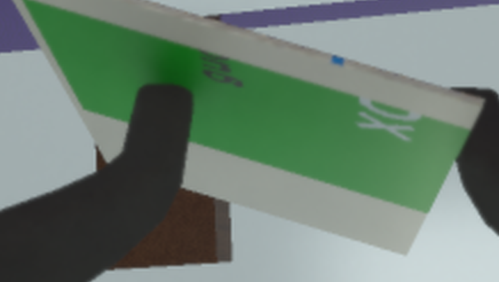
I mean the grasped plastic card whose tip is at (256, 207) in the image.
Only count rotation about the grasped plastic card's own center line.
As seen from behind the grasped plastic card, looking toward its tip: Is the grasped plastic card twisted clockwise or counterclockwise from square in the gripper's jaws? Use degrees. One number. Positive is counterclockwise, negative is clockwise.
-17
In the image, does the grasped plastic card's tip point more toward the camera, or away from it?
Away
